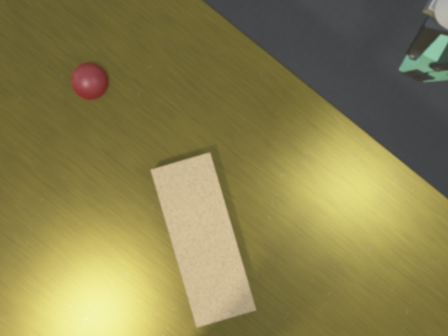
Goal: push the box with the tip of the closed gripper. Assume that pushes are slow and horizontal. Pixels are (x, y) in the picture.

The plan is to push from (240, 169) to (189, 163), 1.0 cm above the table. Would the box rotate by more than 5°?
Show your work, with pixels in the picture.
In the picture, it goes mostly left.
The center of mass is at (203, 237).
The push's line passes above the center of mass.
Pushing left, above the center of mass, turns it counterclockwise.
Answer: Yes.
